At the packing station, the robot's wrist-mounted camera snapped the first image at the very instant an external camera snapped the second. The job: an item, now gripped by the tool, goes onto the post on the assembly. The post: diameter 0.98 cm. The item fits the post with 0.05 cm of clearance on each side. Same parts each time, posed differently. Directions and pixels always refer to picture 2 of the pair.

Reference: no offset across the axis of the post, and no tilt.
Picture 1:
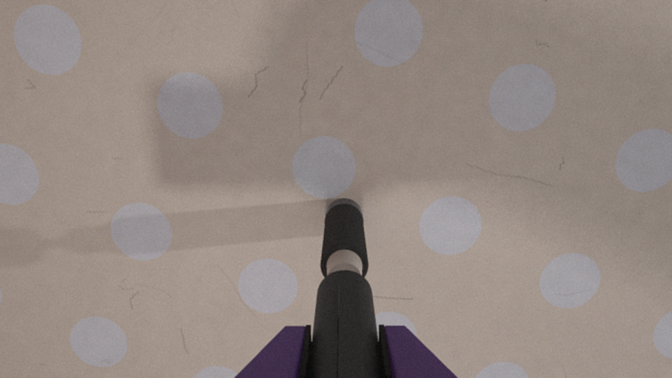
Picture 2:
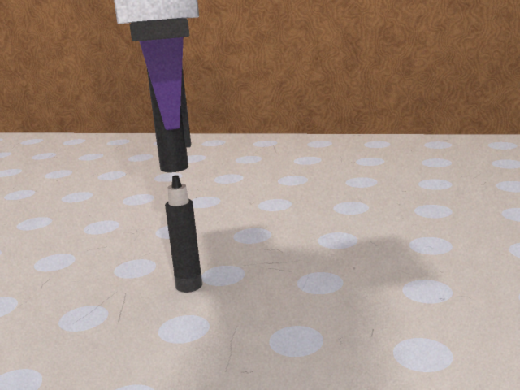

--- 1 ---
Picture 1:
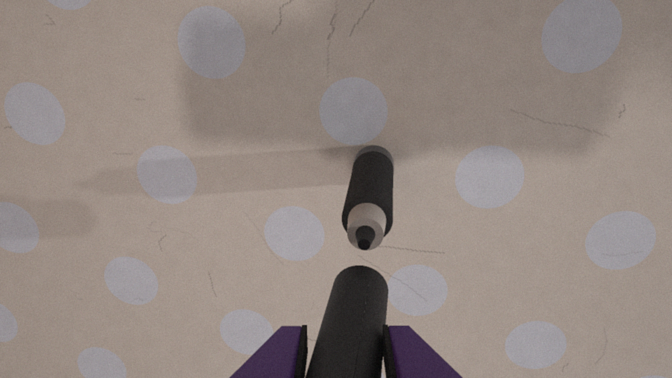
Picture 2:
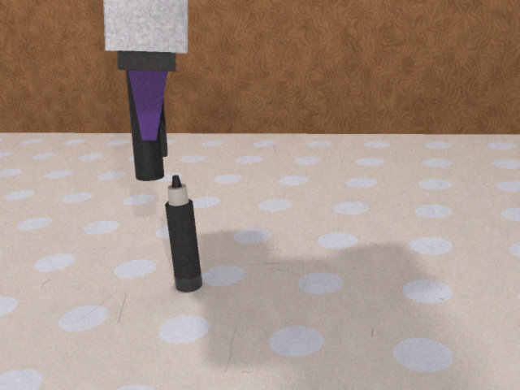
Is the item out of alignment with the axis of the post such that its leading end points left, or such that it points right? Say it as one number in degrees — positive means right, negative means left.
-3

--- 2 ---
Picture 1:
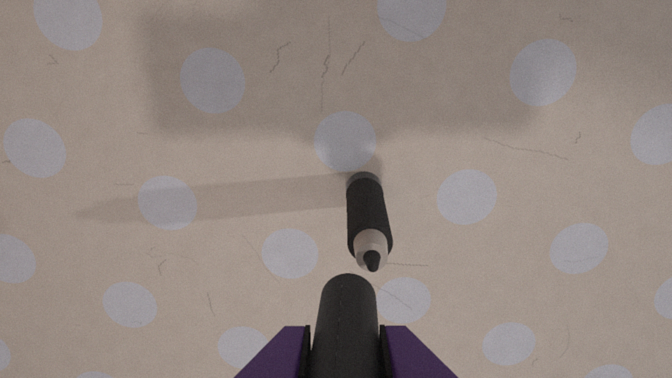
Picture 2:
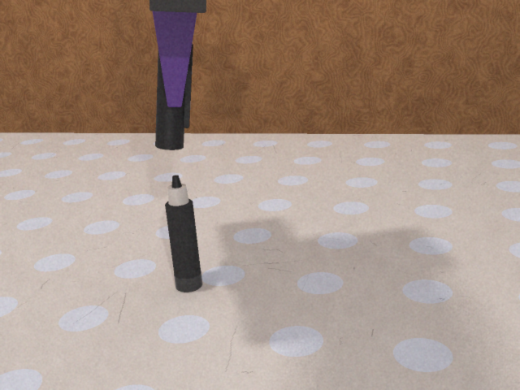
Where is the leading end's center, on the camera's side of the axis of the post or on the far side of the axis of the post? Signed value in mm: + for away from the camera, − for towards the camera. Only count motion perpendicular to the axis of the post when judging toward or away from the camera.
6.7
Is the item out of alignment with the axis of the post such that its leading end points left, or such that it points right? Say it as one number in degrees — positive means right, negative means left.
-9

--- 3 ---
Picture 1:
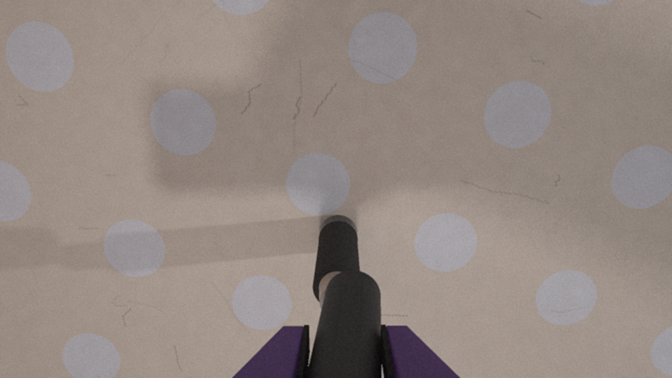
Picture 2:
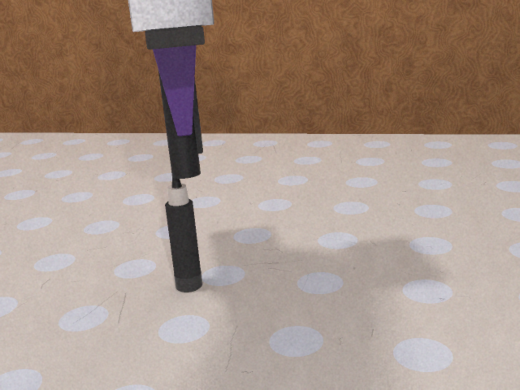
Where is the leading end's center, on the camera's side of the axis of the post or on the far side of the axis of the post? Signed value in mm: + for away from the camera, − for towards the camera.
-4.1
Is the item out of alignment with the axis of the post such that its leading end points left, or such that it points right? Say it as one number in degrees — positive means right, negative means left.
0
